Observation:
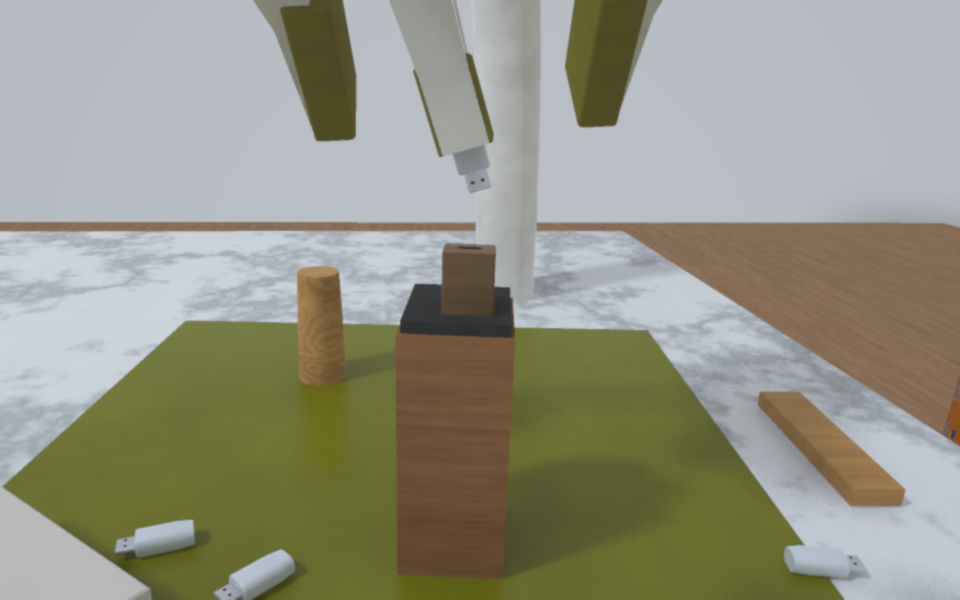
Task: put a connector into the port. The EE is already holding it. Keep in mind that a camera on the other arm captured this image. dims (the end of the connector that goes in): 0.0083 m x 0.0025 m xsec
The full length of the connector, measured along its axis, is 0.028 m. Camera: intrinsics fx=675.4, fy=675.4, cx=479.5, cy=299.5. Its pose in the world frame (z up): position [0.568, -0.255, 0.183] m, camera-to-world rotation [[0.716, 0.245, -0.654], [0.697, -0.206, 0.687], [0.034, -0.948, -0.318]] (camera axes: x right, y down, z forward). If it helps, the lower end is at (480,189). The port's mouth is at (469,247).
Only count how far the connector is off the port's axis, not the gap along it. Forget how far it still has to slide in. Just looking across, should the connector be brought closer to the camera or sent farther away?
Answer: closer
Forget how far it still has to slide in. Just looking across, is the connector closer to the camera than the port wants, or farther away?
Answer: farther away
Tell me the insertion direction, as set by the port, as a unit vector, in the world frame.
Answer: [0.00, 0.00, -1.00]
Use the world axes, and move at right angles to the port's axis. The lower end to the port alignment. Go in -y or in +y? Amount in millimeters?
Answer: 10.0 mm -y
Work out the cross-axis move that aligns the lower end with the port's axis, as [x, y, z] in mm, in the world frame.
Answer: [5.5, -10.0, 0.0]
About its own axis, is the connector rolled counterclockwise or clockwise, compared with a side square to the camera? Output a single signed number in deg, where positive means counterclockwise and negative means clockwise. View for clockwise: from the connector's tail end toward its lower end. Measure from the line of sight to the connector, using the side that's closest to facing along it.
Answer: -4
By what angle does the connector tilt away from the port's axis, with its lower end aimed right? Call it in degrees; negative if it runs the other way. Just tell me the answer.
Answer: 18
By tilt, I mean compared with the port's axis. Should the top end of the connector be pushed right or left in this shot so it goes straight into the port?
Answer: Right.
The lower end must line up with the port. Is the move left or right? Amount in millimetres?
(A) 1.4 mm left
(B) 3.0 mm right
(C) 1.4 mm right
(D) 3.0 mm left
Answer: D
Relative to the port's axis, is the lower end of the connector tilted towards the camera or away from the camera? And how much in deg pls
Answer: 0 degrees
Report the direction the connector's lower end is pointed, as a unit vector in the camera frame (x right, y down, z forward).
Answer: [0.28, 0.91, 0.30]
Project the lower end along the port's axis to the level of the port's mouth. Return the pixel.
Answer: (478,240)
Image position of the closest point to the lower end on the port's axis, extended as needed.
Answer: (471,194)
